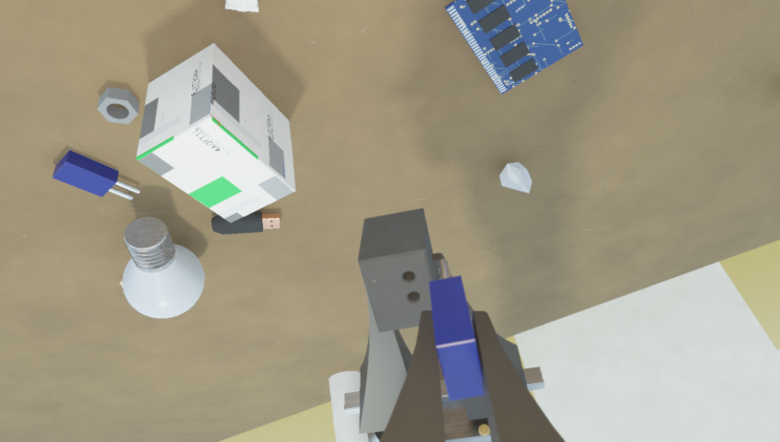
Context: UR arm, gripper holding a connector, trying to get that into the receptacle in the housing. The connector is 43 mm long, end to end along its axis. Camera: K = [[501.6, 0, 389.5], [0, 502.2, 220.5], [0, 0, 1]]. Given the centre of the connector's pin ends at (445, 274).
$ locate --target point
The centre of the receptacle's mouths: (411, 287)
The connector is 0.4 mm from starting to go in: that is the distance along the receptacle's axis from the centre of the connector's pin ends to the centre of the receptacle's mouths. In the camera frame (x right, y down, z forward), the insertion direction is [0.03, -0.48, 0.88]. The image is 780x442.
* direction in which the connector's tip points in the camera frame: [0.01, -0.43, 0.90]

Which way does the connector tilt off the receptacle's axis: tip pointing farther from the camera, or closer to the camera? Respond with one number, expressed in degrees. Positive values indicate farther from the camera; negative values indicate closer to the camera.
3

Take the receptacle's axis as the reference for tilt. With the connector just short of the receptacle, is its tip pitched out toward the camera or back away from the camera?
Back away from the camera

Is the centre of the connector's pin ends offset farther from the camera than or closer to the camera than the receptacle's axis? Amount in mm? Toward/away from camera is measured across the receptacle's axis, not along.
closer, 4.4 mm

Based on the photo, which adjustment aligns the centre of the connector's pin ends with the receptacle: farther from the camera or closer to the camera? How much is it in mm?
farther, 4.4 mm

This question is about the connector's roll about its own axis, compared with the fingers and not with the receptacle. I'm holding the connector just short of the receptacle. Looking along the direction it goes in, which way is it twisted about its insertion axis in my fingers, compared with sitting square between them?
Counterclockwise

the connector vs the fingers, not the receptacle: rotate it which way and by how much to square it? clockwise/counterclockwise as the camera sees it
clockwise, 13°
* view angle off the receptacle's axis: 36°
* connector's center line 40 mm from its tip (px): (460, 363)
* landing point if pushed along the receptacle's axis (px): (445, 273)

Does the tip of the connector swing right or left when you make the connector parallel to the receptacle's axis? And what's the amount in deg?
right, 1°
